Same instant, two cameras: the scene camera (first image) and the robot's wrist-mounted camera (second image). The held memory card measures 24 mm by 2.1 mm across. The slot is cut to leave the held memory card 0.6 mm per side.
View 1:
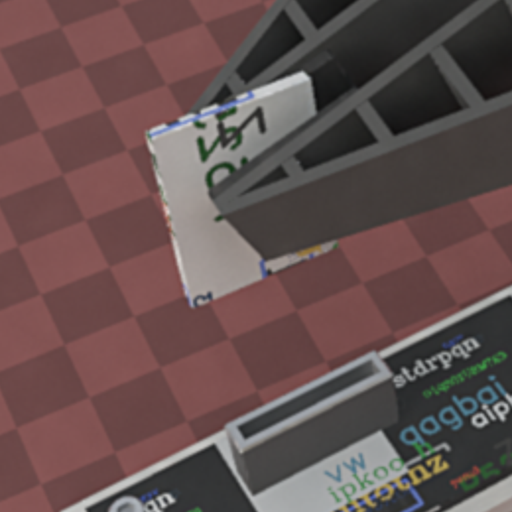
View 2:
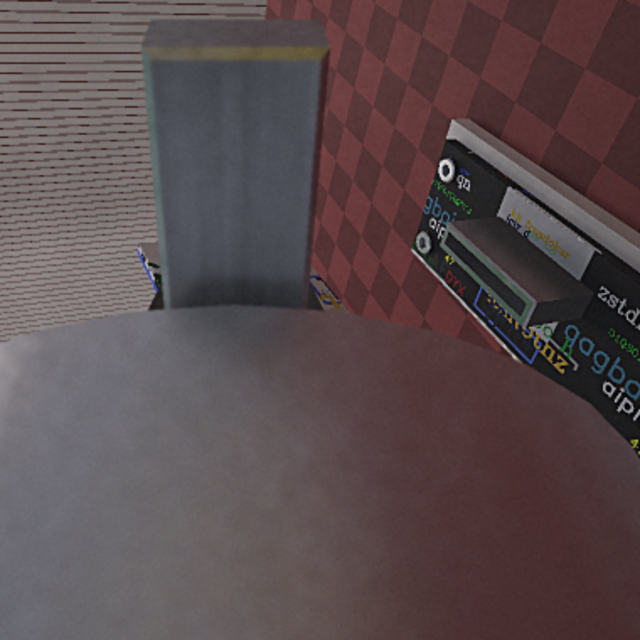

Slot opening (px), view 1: [309, 398]
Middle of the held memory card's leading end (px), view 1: [264, 273]
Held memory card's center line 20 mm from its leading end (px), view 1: [242, 170]
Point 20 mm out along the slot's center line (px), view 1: [293, 326]
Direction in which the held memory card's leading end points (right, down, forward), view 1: [0.03, 0.74, 0.67]
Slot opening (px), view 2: [482, 271]
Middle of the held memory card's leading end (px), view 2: [320, 282]
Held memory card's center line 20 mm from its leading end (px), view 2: [222, 285]
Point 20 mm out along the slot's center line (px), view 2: [395, 283]
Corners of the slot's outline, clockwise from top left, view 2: [448, 231], [526, 303], [520, 317], [444, 243]
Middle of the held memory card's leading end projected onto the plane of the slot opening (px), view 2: [474, 262]
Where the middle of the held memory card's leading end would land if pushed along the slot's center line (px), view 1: [293, 405]

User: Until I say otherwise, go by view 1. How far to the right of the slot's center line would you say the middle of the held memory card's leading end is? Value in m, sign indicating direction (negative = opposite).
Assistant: -0.003

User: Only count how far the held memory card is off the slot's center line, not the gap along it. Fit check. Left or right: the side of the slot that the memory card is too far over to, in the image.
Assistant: Left

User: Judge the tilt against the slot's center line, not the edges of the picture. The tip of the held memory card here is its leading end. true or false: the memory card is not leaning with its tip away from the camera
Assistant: true

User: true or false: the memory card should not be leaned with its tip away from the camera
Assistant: false

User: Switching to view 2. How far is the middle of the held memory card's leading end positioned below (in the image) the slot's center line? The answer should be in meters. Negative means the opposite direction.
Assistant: -0.002
